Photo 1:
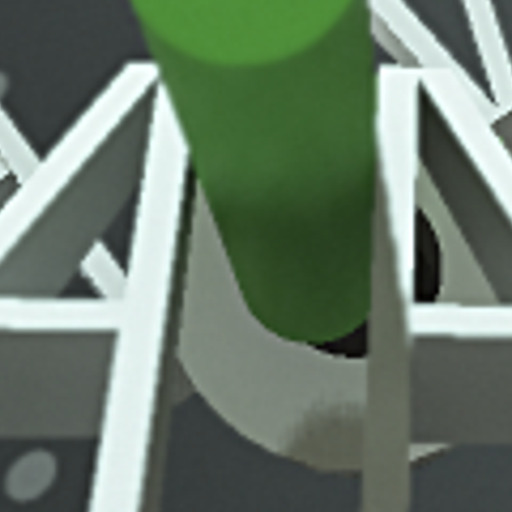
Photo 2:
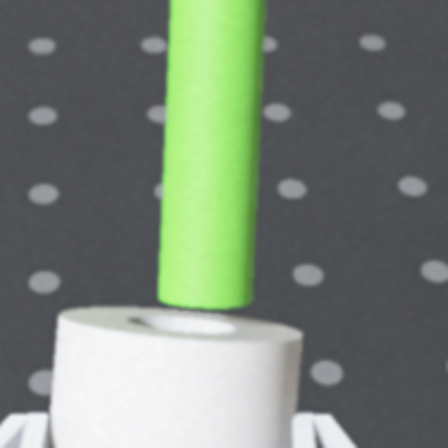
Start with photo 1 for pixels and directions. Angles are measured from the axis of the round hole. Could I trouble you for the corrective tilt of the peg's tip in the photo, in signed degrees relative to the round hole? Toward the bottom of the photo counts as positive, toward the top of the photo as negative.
-4°
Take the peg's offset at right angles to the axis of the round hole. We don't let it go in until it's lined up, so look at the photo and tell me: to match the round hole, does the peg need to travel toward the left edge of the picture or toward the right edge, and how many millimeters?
Toward the right edge, 2.3 mm
